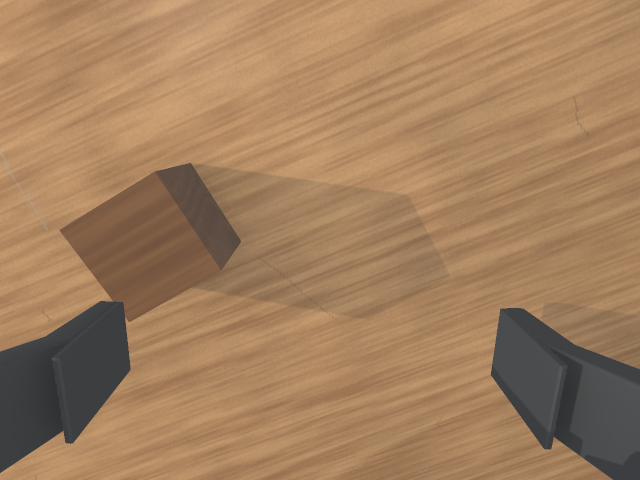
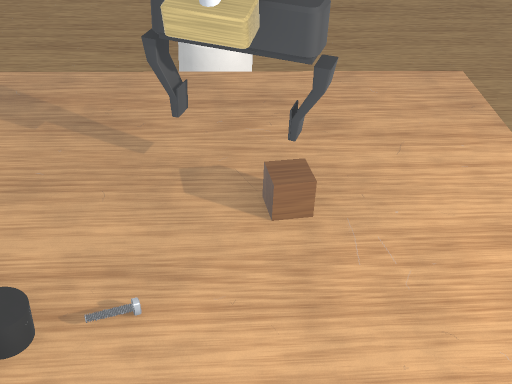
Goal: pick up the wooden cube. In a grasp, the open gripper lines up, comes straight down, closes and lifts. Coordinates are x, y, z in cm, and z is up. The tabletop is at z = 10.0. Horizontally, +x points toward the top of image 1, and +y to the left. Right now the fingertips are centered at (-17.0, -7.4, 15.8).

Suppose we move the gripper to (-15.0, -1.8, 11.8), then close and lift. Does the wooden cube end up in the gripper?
Yes.

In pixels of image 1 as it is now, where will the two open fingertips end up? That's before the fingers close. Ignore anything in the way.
(5, 224) and (283, 230)
